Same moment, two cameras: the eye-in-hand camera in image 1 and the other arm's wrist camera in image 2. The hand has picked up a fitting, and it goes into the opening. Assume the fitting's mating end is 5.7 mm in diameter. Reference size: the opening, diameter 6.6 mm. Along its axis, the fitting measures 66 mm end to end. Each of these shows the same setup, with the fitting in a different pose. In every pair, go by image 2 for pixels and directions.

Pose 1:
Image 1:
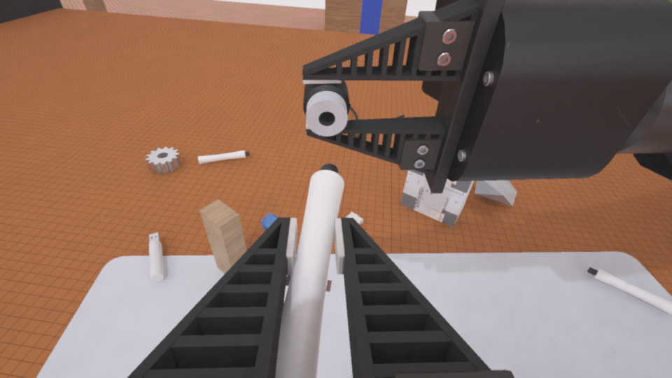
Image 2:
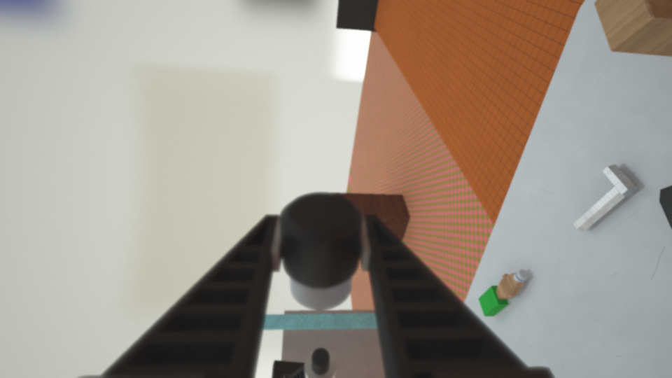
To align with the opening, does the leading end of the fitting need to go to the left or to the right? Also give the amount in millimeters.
0.0 mm
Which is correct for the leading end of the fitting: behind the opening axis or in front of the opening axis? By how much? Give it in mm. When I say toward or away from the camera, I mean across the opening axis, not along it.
In front, 0.3 mm
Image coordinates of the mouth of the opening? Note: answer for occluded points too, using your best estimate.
(321, 284)
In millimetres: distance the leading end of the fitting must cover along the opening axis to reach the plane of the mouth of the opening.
30.8 mm

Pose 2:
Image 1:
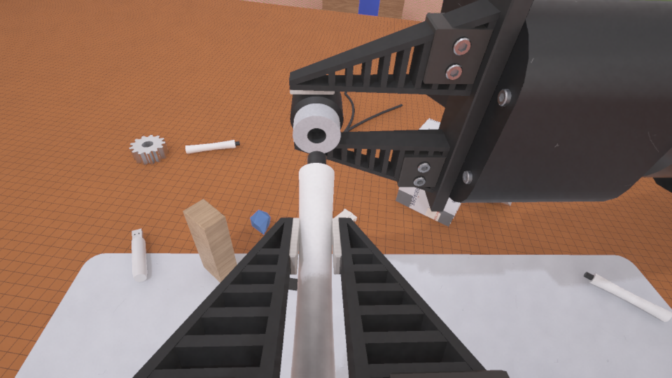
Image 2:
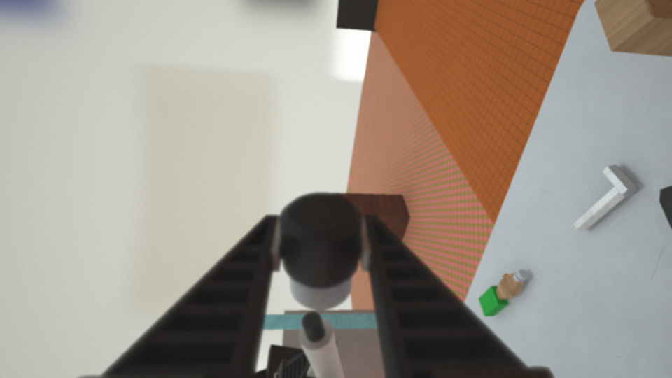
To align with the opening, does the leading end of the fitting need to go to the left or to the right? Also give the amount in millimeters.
Right, 2.7 mm
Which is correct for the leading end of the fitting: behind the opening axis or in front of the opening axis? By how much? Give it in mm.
In front, 0.1 mm
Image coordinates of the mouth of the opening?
(321, 284)
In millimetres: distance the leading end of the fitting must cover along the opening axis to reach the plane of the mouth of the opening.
13.6 mm

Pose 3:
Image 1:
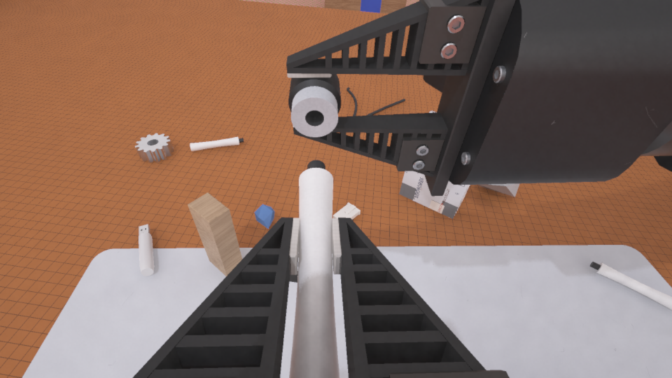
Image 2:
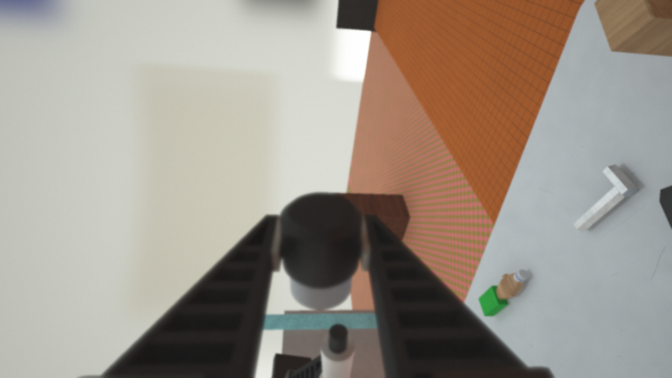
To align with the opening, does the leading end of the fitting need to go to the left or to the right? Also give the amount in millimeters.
Left, 5.2 mm
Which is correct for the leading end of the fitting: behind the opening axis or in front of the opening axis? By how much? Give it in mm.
In front, 0.3 mm
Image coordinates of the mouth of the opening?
(321, 284)
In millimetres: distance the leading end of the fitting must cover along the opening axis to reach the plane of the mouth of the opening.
18.7 mm

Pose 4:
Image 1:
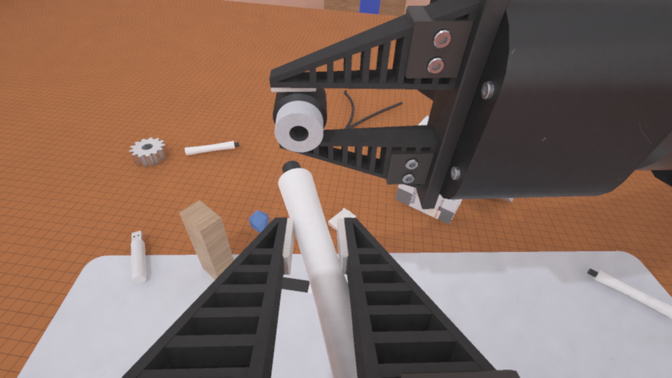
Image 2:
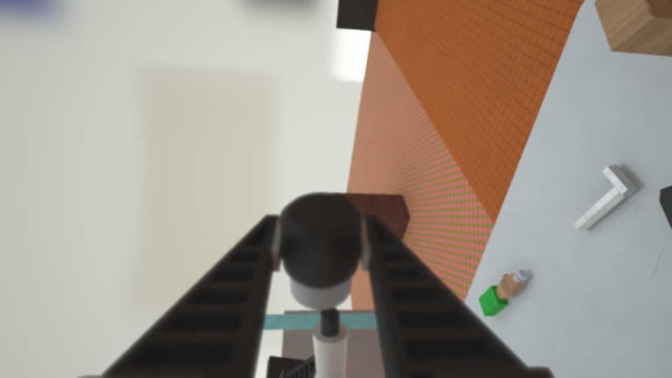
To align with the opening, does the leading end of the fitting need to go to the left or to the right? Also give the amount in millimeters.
Left, 2.6 mm
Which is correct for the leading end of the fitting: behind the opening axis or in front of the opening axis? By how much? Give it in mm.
Behind, 2.1 mm
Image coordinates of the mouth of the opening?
(321, 284)
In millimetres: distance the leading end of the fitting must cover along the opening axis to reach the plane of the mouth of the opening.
13.4 mm
